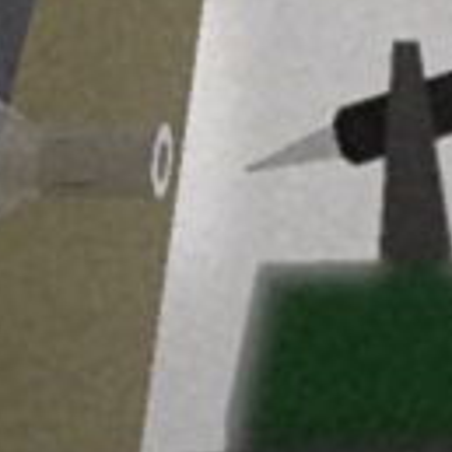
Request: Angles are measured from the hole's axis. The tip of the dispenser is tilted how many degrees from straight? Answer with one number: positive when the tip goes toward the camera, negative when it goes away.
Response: -14°

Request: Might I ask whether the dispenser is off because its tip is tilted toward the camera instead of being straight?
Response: No

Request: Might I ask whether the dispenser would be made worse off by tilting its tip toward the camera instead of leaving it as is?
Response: No

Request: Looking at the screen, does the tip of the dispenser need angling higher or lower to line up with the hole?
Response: Higher

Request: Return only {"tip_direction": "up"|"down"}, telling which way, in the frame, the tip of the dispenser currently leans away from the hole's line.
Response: {"tip_direction": "down"}

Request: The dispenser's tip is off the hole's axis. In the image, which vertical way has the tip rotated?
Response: Down

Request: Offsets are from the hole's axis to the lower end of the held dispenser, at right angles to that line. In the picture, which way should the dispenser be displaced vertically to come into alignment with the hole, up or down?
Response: Up
